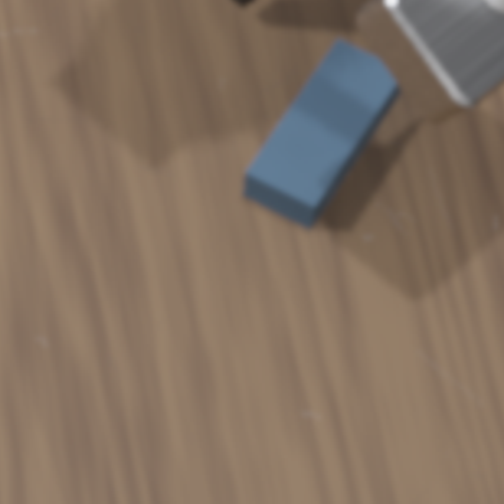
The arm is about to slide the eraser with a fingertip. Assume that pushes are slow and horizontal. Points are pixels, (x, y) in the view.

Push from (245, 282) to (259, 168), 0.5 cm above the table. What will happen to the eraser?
It slides, and turns clockwise by about 15° (seen from above).

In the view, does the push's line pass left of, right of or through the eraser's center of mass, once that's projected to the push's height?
Left of it
